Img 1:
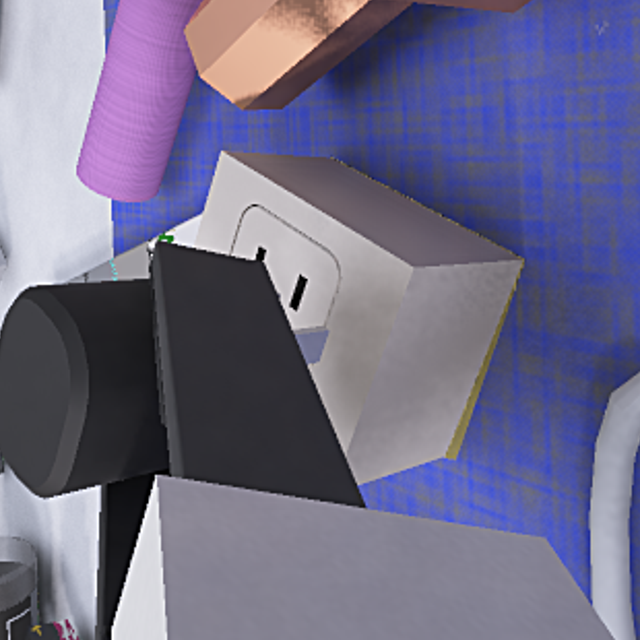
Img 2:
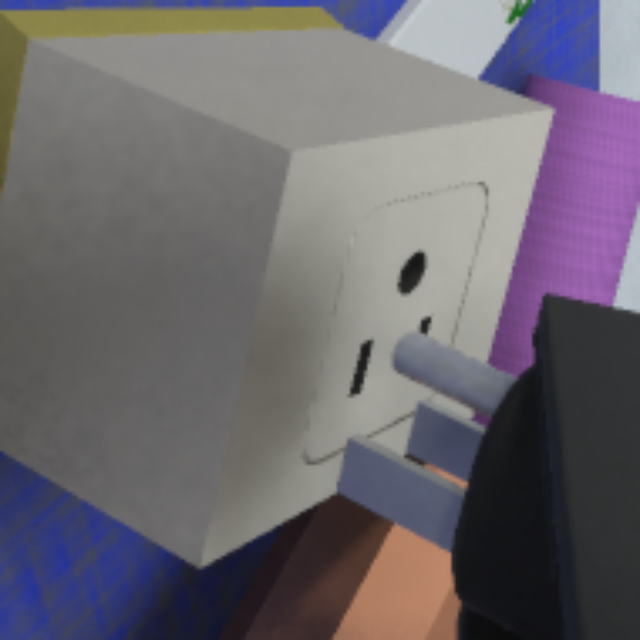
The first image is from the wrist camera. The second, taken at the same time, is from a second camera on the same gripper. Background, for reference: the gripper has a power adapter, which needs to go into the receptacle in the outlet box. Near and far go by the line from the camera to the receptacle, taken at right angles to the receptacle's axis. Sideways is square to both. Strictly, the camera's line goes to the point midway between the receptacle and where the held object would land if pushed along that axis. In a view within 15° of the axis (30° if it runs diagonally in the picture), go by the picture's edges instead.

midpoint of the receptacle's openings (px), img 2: (401, 317)
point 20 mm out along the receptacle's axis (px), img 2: (540, 382)
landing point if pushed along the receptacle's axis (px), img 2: (307, 358)
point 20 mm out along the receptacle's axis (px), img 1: (195, 307)
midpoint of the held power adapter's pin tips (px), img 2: (390, 399)
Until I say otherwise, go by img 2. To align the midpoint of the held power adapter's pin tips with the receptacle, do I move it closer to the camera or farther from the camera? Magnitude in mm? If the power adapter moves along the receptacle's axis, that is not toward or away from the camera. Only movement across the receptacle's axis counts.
15.7 mm farther
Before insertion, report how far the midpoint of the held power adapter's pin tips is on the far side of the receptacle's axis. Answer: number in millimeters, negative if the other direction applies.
-15.7
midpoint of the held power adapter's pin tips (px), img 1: (290, 350)
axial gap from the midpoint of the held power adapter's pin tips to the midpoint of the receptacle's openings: 11.3 mm
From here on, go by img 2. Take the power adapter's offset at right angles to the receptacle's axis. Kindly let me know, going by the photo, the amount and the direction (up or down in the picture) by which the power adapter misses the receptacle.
Down, 8.7 mm
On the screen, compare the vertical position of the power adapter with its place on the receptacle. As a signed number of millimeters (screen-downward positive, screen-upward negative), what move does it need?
-8.7 mm
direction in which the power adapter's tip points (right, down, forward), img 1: [0.77, 0.05, 0.64]
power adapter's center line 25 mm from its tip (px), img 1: (181, 367)
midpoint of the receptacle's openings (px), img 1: (270, 300)
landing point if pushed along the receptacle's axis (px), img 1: (332, 343)
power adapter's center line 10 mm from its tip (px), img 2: (468, 437)
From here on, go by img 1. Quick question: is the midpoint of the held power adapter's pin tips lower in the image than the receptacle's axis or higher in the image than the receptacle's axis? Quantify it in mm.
9.8 mm lower
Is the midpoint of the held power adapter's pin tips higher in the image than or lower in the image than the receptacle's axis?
lower
